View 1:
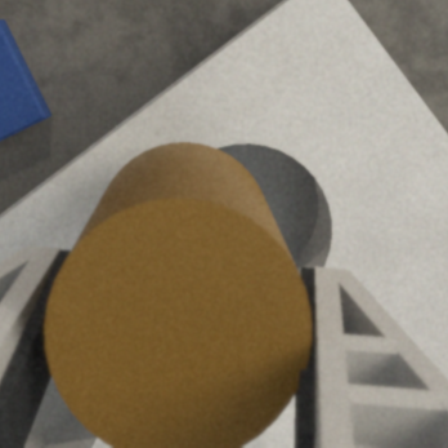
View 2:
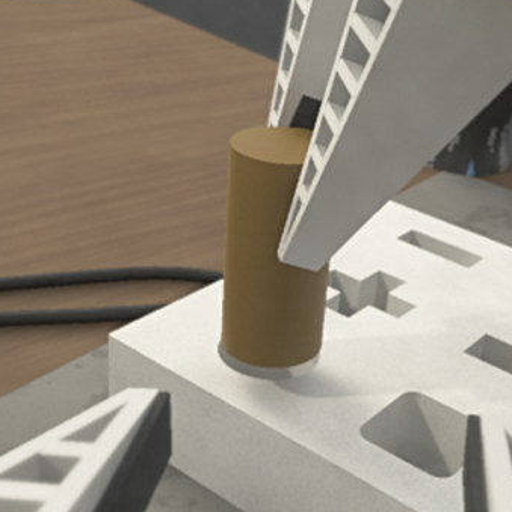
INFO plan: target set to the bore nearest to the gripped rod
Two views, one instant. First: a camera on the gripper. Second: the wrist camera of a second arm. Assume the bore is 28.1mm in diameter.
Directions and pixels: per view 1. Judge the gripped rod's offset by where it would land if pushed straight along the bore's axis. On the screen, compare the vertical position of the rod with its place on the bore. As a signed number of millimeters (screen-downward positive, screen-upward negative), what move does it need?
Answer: +2.3 mm

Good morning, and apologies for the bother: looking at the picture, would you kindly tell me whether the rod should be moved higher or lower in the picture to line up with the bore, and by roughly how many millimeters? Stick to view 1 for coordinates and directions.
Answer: Lower, by 2.3 mm

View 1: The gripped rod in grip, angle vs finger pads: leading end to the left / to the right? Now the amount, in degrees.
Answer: left, 5 degrees
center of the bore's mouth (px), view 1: (245, 230)

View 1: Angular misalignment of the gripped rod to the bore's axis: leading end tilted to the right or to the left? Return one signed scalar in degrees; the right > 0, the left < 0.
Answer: -1
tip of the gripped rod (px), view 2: (271, 340)
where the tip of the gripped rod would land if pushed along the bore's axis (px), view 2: (268, 370)
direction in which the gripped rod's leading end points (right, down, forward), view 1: [-0.04, -0.02, 1.00]
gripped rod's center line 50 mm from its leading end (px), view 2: (284, 160)
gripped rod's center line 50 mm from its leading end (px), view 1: (179, 320)
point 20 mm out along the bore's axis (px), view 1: (249, 258)

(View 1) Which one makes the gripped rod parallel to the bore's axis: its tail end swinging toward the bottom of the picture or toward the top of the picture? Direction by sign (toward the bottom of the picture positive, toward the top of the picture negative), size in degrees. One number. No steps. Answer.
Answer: 1
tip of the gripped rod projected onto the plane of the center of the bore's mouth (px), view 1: (185, 216)
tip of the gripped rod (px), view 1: (183, 228)
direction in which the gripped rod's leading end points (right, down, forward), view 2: [-0.10, 0.91, 0.40]

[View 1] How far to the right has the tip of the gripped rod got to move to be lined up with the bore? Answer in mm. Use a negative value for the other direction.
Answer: 9.7
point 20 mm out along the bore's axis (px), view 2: (275, 286)
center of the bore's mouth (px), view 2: (269, 349)
